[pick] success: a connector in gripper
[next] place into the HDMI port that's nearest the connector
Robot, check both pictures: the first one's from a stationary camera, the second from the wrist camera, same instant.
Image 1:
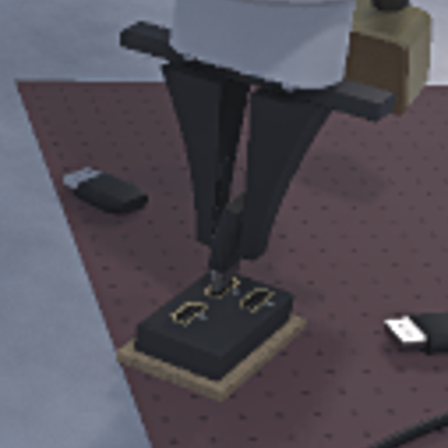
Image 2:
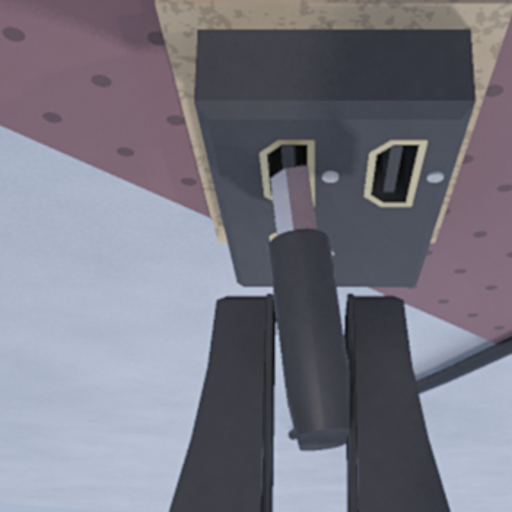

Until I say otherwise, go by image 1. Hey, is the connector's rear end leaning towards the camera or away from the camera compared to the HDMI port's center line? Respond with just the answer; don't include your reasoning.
Towards

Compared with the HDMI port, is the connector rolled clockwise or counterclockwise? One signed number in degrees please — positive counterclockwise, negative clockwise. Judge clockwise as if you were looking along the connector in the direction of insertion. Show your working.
Across its tip, its midline runs from (215, 279) to (227, 285)
Matched to the HDMI port, that would run from (215, 279) to (227, 285)
So it's rolled about 0°
Answer: 0

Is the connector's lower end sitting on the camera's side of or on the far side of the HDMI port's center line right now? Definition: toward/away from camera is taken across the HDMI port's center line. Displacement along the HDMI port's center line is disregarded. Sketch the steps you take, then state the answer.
Image 1: tip at (221, 282), HDMI port at (221, 287)
Image 2: tip at (290, 193), HDMI port at (288, 175)
Let g be the gap along the axis, d the offset away from image 1's camera, and s the offset to the right in image 1
s ≈ -0.1 mm
In image 1 it looks 1.5 mm out along the axis: 0.89 g + 0.46 d = 1.5
In image 2 it looks 2.2 mm out along the axis: 0.87 g - 0.44 d - 0.22 s = 2.2
Solving: g = 2.1 mm, d = -0.8 mm
Answer: Camera's side
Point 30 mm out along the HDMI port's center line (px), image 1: (231, 205)
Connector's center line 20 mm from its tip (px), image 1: (234, 232)
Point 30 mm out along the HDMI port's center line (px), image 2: (285, 409)
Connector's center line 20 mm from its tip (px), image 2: (310, 346)
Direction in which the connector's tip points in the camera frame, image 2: [-0.13, -0.96, 0.25]
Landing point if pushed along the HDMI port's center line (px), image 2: (290, 178)
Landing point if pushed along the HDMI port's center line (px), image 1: (220, 288)

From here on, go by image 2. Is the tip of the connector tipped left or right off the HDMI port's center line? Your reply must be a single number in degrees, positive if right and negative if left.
-7

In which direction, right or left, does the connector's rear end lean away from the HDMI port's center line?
Right

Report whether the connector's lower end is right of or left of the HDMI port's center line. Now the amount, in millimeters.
0.3 mm right
